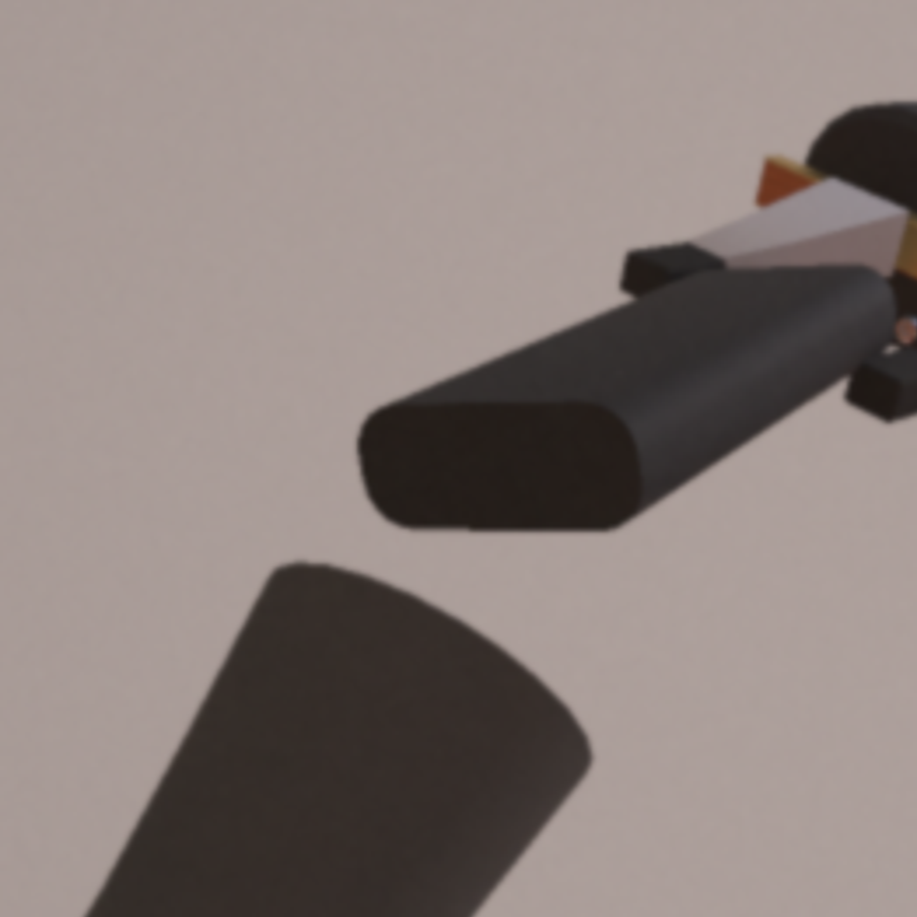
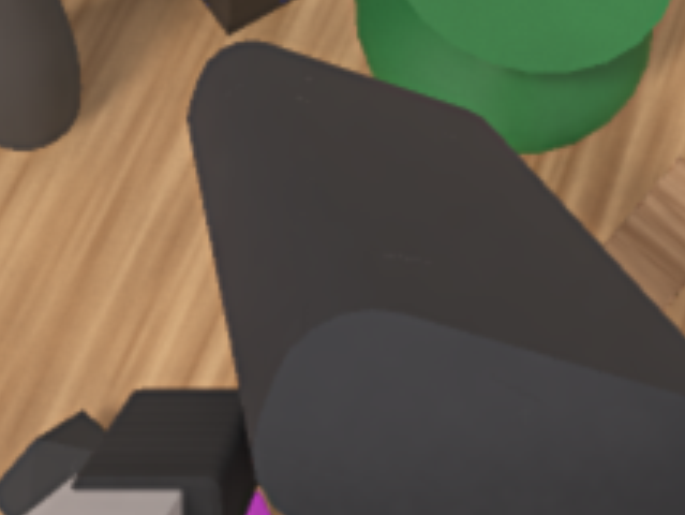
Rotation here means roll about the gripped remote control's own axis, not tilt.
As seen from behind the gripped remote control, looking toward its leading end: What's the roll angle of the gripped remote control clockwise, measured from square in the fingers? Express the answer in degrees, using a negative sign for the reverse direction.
22

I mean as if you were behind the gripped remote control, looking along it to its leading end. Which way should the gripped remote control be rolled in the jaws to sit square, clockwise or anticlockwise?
Anticlockwise

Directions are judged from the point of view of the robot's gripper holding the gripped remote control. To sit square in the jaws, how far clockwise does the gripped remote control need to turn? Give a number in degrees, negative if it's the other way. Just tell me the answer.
-22
